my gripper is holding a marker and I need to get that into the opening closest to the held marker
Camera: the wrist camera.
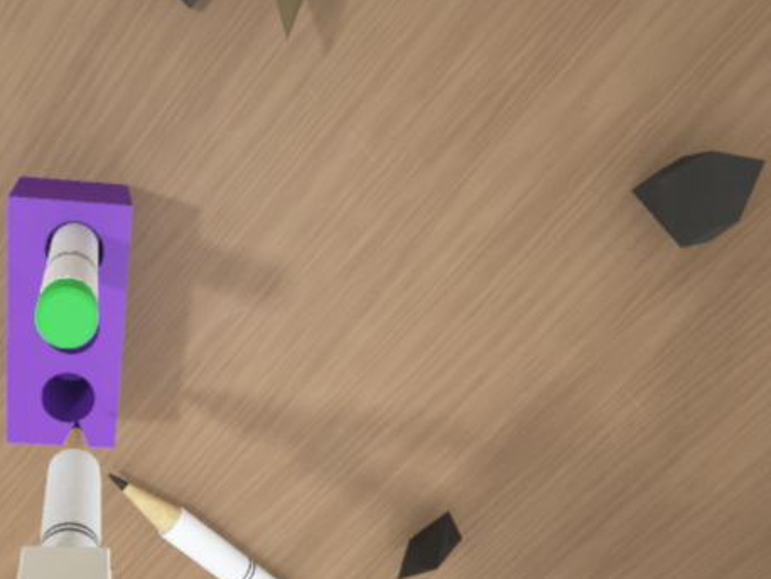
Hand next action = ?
Move the marker 3.5 mm left and 1.4 mm closer to the camera. Then guide it straight in.
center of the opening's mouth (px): [68, 398]
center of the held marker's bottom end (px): [76, 423]
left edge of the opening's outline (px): [41, 395]
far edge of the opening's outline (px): [66, 422]
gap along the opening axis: 17.8 mm
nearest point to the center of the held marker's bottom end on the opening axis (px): [66, 418]
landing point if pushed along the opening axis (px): [78, 402]
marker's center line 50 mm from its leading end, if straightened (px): [72, 497]
